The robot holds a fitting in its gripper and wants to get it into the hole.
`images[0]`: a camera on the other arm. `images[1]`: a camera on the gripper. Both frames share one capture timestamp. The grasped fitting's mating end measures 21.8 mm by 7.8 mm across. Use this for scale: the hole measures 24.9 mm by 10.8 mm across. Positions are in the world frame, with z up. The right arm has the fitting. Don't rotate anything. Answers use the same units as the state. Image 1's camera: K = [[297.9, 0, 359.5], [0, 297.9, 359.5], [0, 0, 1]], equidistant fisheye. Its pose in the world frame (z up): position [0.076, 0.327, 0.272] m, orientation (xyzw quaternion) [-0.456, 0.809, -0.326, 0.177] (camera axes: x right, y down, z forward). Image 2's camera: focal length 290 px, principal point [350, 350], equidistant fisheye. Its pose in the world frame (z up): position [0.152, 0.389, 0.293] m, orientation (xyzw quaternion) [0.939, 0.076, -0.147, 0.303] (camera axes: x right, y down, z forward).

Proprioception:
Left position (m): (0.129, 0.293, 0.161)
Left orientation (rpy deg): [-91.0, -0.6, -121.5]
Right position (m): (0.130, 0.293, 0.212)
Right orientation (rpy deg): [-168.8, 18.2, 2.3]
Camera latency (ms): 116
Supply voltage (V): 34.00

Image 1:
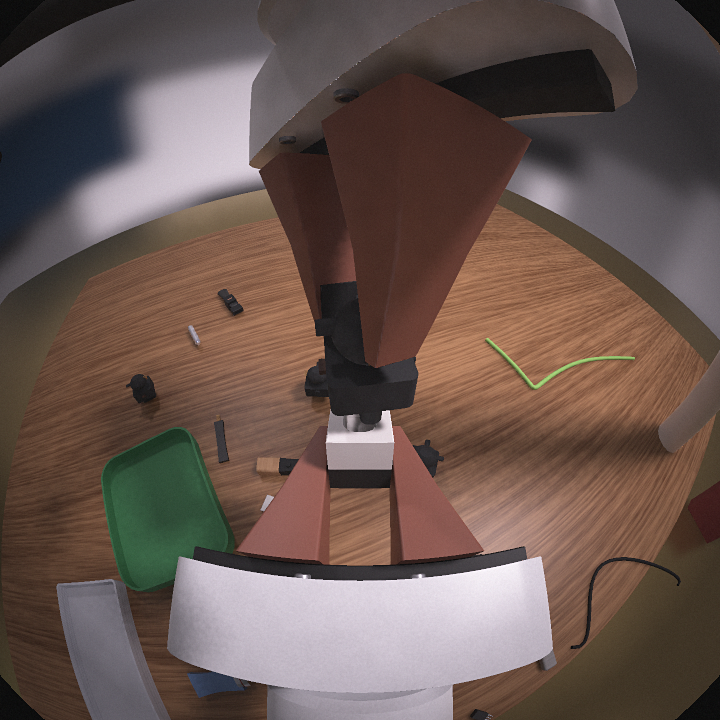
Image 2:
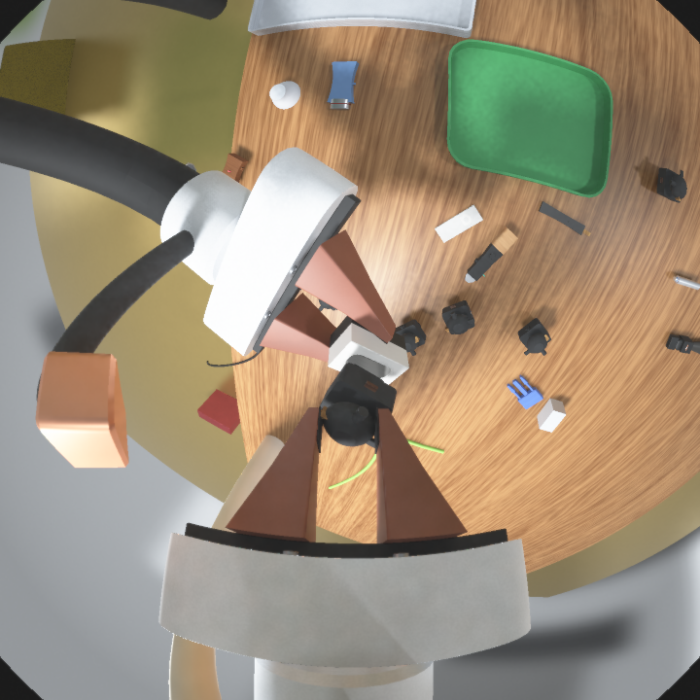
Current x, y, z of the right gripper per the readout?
(0.130, 0.293, 0.212)
